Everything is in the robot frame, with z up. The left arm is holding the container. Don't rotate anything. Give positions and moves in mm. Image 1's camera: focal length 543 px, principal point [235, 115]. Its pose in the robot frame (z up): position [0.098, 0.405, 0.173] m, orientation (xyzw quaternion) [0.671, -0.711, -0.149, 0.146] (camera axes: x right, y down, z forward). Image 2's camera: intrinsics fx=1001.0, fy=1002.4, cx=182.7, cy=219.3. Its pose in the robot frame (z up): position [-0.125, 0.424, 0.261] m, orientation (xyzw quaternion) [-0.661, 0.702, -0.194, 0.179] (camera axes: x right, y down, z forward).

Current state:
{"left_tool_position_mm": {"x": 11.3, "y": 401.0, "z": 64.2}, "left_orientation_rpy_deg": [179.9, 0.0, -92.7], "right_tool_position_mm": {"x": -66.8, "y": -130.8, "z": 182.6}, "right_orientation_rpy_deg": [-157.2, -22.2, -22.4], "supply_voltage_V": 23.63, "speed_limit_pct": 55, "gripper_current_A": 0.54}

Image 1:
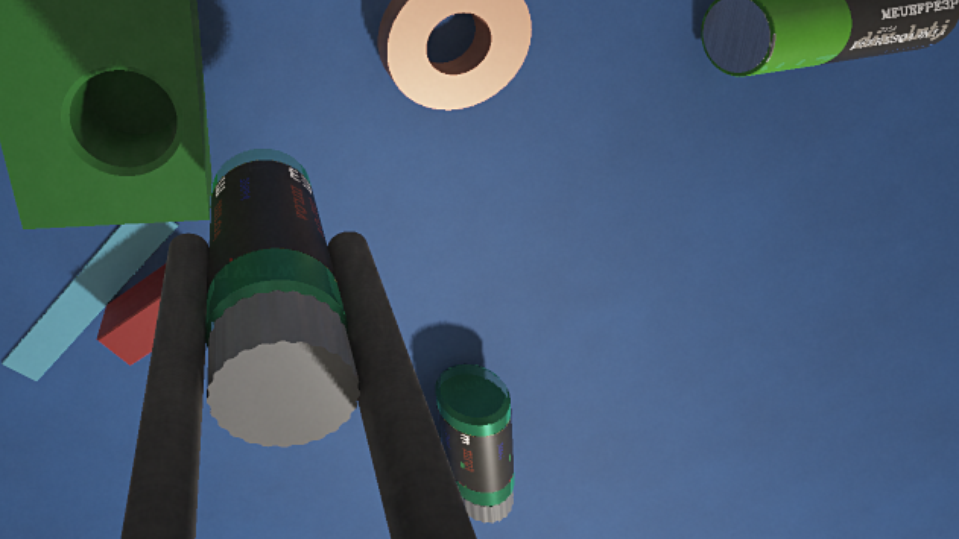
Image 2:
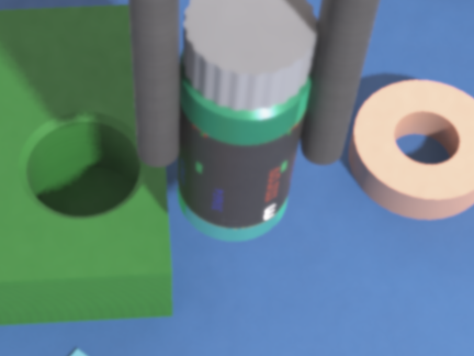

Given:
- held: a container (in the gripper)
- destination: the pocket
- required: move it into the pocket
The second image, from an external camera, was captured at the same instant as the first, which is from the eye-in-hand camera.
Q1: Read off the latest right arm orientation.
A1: [-157.2, -22.2, -22.4]

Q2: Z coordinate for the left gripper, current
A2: 64.2 mm
